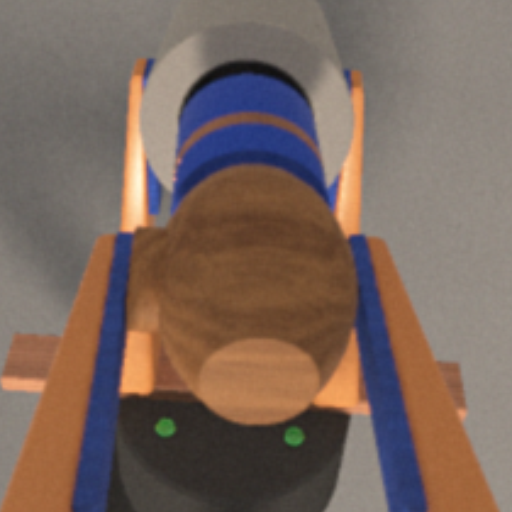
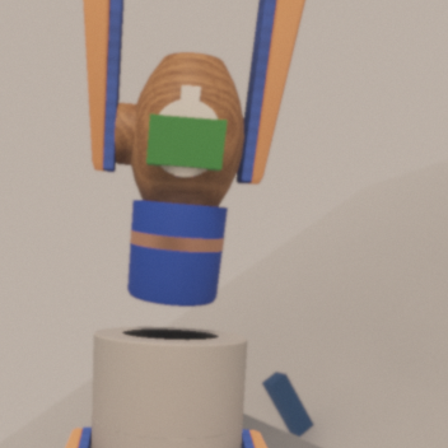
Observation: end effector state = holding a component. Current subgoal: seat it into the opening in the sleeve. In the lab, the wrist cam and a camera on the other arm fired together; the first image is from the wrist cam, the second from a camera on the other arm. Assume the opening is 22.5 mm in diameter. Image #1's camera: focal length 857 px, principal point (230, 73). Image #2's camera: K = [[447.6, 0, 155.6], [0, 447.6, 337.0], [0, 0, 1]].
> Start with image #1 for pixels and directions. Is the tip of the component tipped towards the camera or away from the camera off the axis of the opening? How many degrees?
Towards, 11.0°
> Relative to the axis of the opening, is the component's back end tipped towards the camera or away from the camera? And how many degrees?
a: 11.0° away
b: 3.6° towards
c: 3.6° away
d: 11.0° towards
a
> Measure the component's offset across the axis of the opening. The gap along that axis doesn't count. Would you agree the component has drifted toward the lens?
Yes
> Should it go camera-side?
No.
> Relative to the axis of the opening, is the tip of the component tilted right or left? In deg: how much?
Left, 2.2°
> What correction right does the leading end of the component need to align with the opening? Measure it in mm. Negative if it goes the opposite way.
-0.1
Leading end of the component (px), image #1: (246, 132)
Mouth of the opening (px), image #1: (246, 125)
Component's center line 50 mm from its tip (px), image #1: (258, 375)
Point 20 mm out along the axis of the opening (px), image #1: (245, 172)
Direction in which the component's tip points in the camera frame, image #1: [-0.01, -0.47, 0.88]
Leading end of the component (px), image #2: (171, 296)
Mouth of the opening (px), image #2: (170, 334)
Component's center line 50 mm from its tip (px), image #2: (193, 67)
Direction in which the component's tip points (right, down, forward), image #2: [-0.08, 0.95, 0.30]
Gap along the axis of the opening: 9.2 mm
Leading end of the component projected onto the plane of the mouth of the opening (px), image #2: (170, 333)
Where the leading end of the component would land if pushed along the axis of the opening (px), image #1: (247, 112)
